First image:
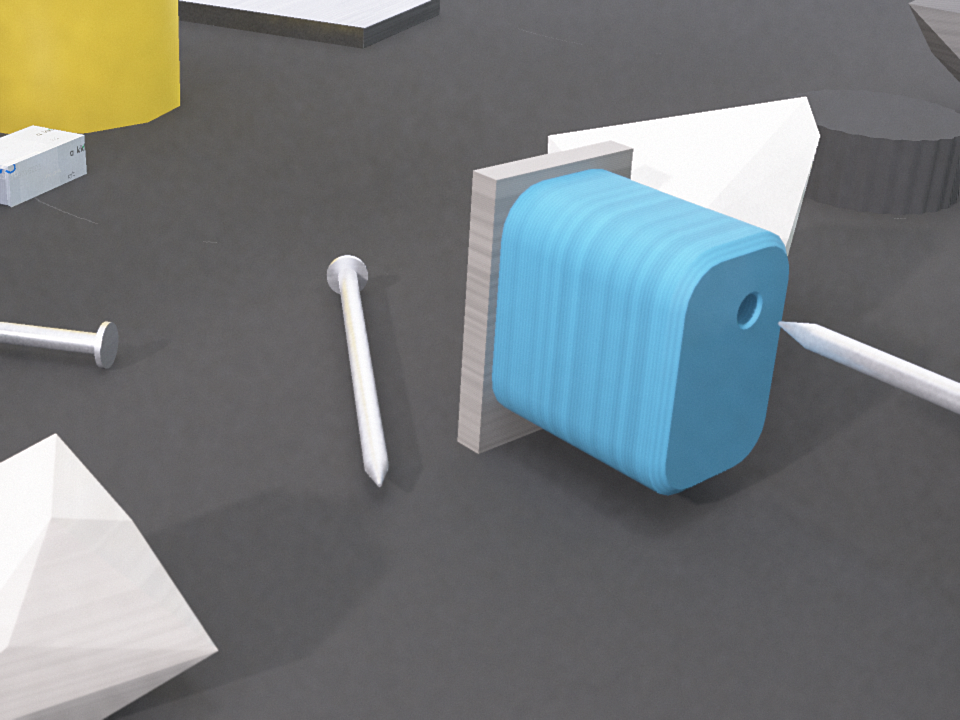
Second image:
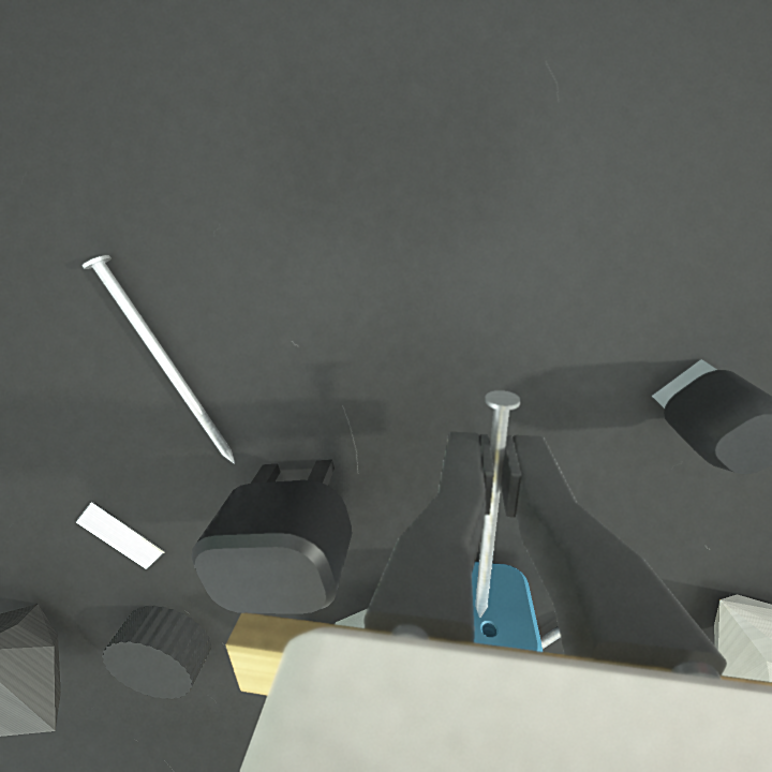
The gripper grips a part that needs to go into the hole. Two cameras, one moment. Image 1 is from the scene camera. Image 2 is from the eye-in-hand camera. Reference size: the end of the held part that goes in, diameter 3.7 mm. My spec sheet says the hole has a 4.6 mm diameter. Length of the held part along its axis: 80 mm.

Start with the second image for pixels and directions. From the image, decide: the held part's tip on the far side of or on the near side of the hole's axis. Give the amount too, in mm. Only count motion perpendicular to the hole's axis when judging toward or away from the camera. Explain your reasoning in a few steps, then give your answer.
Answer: The second image: tip at (480, 616), hole at (489, 628)
The first image: tip at (779, 323), hole at (749, 310)
Let g be the gap along the axis, d the offset away from the second image's camera, and s the offset to the right in the second image
s ≈ -3.3 mm
In the second image it looks 2.6 mm out along the axis: 0.57 g + 0.82 d + 0.02 s = 2.6
In the first image it looks 4.5 mm out along the axis: 0.85 g + 0.14 d - 0.51 s = 4.5
Solving: g = 3.1 mm, d = 1.1 mm
Answer: 1.1 mm to the far side
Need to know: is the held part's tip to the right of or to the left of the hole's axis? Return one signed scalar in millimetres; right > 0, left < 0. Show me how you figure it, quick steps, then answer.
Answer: Tip at (480, 616), hole at (489, 628)
Gap along the axis ≈ 3.2 mm
Pushed straight in, it lands at (479, 623)
Its miss has a component of 10.6 px left
Scale that way ≈ 3.24 px/mm
Offset = 10.6 / 3.24 = 3.3 mm
Answer: -3.3
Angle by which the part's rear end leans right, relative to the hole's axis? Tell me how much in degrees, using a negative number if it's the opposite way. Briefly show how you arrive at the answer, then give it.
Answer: Tip at (480, 616)
50 mm back along its center line: (492, 497)
If it were straight, that would be at (492, 497)
The difference has a component of 0.0 px right
At about 3.83 px/mm, that's 0.0 / 3.83 = 0.0 mm
Its rear end leans asin(0.0 / 50) = 0° that way
Answer: 0
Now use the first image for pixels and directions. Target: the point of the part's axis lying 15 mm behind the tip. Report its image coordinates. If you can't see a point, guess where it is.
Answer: (869, 361)
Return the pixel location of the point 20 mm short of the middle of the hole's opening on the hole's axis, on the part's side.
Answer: (870, 361)
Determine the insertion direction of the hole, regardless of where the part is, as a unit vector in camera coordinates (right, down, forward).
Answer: [-0.67, -0.36, 0.65]
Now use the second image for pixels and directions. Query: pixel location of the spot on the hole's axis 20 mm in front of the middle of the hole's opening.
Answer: (494, 586)
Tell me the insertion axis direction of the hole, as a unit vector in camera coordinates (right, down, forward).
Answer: [0.04, 0.90, 0.43]
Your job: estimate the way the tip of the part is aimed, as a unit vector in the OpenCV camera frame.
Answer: [0.04, 0.90, 0.43]
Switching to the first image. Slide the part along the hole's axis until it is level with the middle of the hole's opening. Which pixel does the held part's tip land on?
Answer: (761, 315)
